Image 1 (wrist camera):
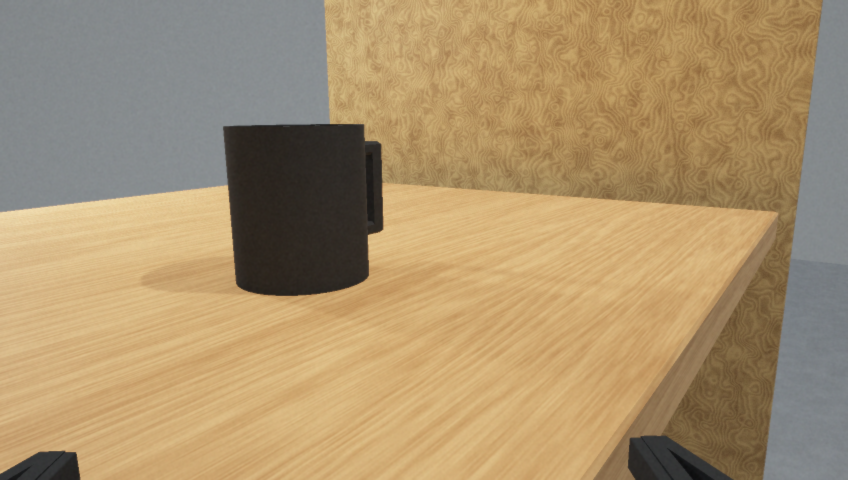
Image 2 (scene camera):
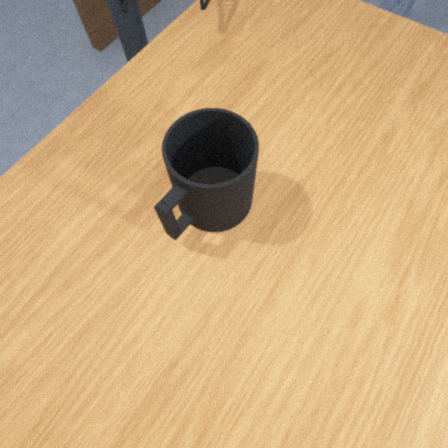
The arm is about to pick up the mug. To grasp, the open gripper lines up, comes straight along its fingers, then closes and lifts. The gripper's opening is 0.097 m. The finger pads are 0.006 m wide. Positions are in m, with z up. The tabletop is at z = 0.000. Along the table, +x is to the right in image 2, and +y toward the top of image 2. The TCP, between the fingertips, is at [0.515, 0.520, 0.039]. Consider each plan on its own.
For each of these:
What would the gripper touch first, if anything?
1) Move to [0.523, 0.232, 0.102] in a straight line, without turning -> The mug
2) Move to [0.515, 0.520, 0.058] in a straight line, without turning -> Nothing
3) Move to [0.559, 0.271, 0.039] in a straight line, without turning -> The mug
